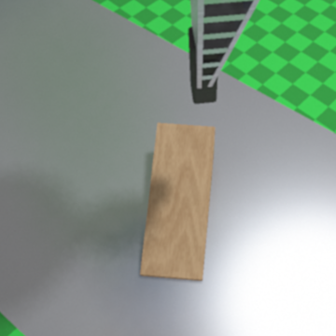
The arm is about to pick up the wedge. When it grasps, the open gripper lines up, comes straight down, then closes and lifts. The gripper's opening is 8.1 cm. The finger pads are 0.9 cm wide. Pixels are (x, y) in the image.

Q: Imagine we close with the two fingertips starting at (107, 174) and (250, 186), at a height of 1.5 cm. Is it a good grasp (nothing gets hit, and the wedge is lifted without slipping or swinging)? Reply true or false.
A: true
